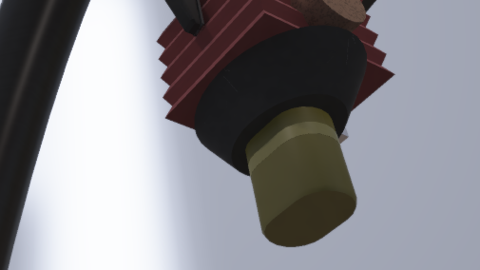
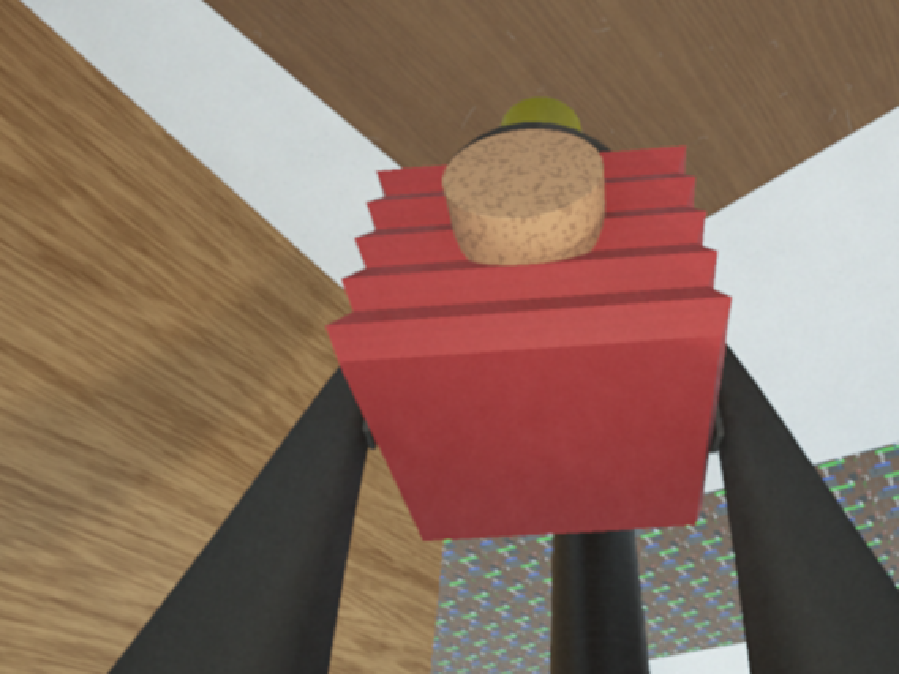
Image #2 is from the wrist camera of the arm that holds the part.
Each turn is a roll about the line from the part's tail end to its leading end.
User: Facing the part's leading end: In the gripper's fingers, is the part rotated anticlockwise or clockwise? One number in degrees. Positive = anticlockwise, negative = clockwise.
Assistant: -6

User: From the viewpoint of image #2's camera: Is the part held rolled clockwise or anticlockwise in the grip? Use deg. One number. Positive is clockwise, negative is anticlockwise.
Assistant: -6

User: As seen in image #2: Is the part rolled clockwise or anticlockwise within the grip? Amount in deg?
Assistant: anticlockwise, 6°

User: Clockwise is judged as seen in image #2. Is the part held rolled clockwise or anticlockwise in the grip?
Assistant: anticlockwise
